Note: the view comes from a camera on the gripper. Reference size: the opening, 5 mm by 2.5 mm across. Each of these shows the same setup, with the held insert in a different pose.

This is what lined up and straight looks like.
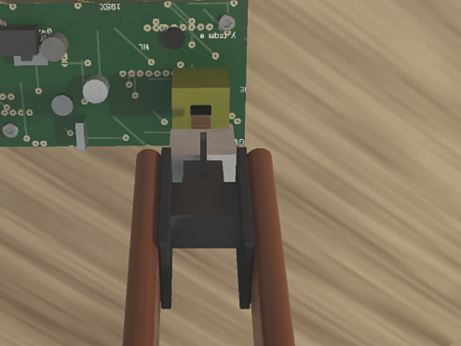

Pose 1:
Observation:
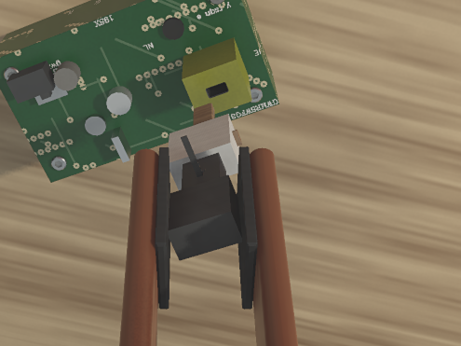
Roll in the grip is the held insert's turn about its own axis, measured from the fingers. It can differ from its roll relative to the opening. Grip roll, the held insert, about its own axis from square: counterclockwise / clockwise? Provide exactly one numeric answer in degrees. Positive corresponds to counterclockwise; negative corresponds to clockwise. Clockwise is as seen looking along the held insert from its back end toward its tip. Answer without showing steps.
20.3

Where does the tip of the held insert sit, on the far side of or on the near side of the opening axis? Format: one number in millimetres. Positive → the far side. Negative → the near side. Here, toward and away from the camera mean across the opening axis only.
1.4

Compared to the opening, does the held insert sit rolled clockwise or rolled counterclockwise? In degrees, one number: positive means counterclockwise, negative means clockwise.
-0.5

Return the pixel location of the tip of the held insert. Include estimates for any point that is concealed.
(204, 108)

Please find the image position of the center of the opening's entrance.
(217, 90)

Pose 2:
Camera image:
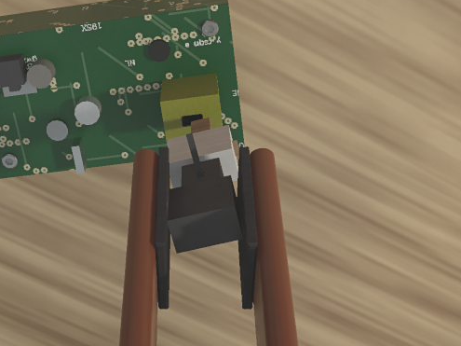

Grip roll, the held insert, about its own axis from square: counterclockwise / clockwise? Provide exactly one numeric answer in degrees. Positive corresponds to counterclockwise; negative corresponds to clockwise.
13.9

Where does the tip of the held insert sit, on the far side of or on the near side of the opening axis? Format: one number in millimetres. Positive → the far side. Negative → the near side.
-0.2

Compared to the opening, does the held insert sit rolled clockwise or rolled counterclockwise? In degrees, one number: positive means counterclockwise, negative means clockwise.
6.7

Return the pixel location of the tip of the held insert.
(201, 122)

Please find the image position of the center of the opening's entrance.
(192, 120)

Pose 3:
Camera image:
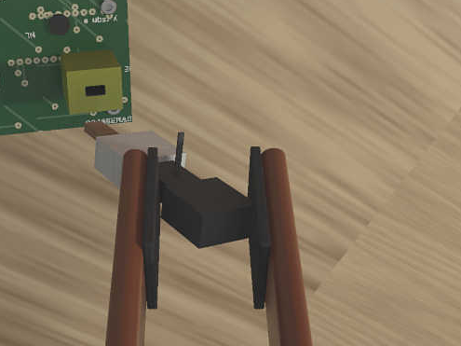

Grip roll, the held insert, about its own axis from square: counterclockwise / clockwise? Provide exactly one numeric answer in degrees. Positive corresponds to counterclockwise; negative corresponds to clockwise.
-7.9

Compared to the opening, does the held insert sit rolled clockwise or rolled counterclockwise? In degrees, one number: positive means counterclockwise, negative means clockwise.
-7.5

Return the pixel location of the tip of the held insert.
(91, 125)

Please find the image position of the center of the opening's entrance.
(95, 90)

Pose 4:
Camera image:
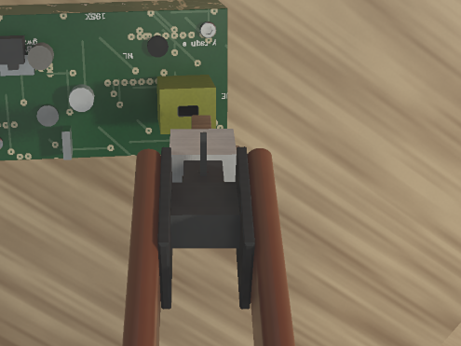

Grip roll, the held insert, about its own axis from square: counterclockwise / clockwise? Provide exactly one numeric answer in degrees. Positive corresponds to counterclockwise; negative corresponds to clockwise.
0.0

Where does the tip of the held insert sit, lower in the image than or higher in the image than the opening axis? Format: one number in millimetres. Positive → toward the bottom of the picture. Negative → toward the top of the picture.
-0.7

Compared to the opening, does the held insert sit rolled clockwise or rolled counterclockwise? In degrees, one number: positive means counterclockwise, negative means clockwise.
0.0

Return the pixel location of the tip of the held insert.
(201, 118)

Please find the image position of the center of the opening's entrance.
(188, 111)

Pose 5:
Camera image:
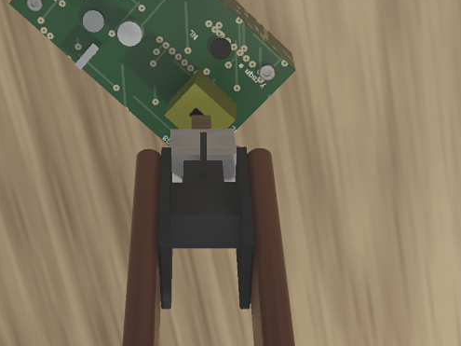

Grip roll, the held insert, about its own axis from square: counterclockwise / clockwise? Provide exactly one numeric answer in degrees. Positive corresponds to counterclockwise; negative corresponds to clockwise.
0.0

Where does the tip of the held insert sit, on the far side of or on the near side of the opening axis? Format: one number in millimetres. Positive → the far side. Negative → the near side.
-3.5

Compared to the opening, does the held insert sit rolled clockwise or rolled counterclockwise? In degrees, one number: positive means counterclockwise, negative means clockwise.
42.6

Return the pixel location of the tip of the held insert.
(201, 118)

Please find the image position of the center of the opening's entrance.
(199, 117)

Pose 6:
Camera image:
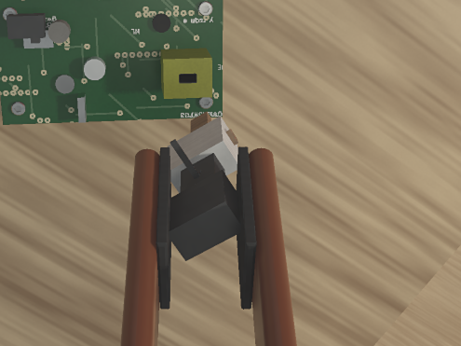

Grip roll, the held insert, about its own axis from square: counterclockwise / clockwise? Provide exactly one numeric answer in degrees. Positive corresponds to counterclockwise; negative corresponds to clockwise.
31.2

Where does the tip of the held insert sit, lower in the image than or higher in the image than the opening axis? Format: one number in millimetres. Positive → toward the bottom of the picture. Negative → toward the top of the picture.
1.1

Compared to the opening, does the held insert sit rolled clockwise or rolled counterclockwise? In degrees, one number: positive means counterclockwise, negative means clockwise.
31.2

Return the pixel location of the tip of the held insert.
(200, 118)

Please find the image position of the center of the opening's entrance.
(187, 78)

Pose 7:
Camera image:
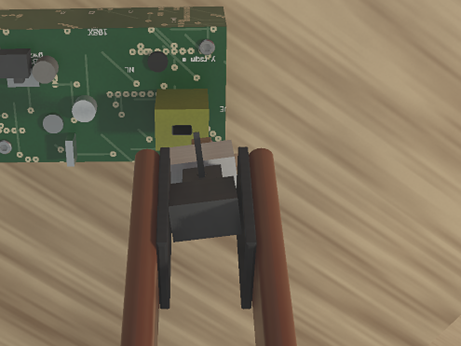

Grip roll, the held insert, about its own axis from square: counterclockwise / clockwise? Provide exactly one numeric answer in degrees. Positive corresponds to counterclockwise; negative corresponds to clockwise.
7.2

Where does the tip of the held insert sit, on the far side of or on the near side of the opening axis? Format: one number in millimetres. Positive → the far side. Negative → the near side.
-3.5

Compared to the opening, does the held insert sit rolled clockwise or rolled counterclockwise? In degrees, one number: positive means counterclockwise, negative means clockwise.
7.2

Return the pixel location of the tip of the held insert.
(201, 141)

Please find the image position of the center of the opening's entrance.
(181, 130)
